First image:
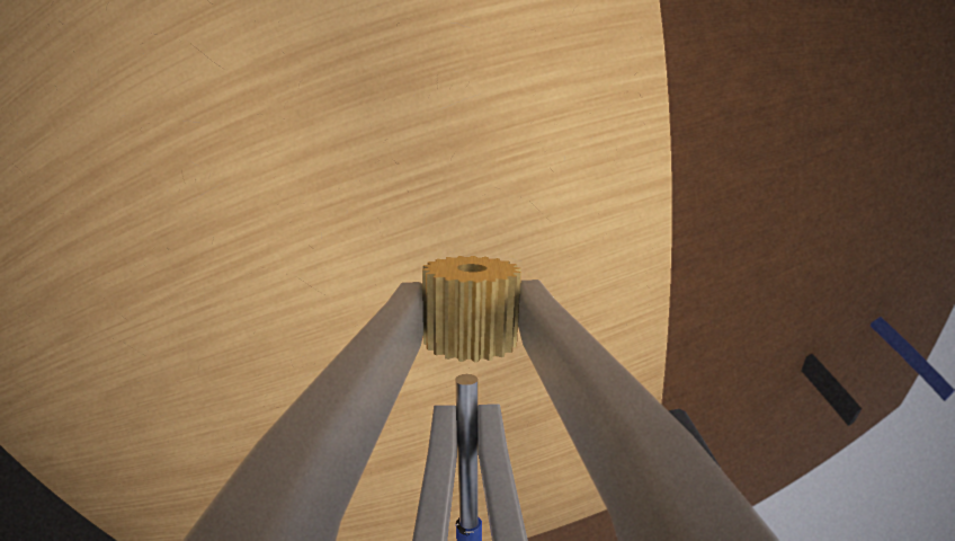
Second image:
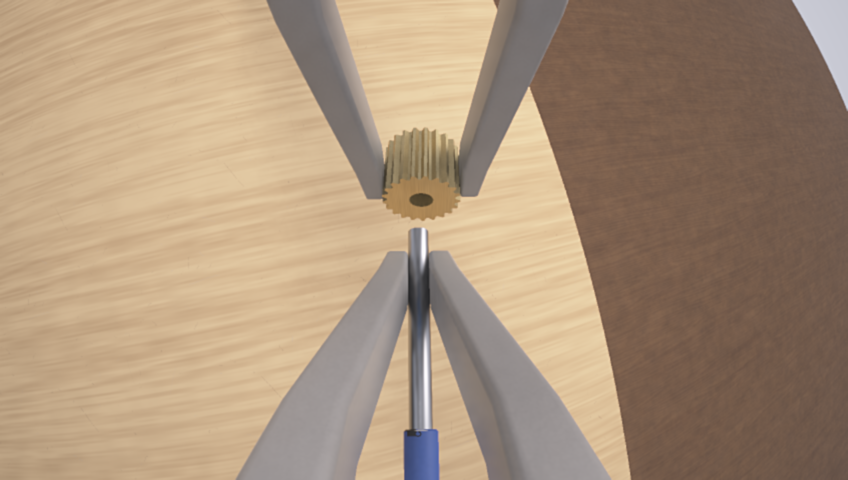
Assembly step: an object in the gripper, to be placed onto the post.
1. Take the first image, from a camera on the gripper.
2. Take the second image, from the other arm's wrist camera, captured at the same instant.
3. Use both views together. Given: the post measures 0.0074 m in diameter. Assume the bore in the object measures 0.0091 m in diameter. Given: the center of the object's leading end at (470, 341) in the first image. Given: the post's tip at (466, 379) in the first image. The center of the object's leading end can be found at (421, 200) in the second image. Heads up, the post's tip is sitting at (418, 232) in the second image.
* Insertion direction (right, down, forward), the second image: [0.02, 0.88, -0.47]
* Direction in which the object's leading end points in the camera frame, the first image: [-0.03, 0.96, 0.27]
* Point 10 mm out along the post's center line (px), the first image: (466, 352)
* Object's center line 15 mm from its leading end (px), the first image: (471, 295)
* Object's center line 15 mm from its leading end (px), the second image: (421, 168)
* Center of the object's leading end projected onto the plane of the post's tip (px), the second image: (421, 232)
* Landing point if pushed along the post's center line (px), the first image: (470, 379)
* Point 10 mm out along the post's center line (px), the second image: (417, 208)
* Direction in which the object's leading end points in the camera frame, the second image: [-0.01, 0.87, -0.49]
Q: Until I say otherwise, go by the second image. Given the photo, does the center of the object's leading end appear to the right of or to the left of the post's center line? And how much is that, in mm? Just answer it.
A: Right, 1.3 mm
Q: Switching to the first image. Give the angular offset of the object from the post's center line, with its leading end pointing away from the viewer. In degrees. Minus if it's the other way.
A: -1
